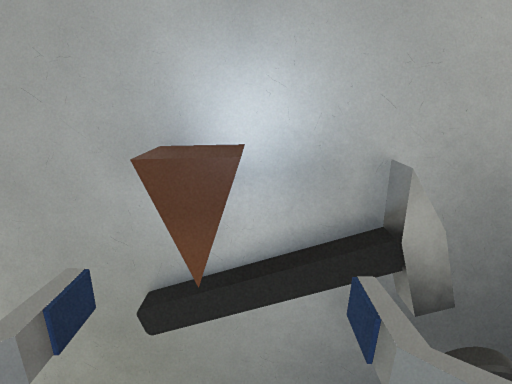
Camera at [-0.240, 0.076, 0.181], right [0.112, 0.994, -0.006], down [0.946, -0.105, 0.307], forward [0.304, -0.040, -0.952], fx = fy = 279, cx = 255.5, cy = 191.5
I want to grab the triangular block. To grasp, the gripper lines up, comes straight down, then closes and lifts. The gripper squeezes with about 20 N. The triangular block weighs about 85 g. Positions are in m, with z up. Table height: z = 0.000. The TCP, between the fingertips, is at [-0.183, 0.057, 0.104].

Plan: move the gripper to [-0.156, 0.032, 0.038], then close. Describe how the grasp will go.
It's held firmly, and lifts cleanly.

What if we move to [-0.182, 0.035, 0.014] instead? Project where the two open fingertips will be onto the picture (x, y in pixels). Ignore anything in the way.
[138, 202] and [270, 206]

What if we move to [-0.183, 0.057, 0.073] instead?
[134, 242] and [326, 248]

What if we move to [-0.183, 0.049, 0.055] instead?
[133, 226] and [301, 231]

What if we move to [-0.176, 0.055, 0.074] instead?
[130, 257] and [321, 263]

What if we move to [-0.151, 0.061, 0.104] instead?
[129, 360] and [360, 367]

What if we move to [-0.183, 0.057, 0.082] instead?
[124, 253] and [331, 259]

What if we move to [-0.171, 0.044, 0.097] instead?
[78, 305] and [306, 311]

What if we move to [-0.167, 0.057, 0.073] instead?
[142, 273] and [327, 278]
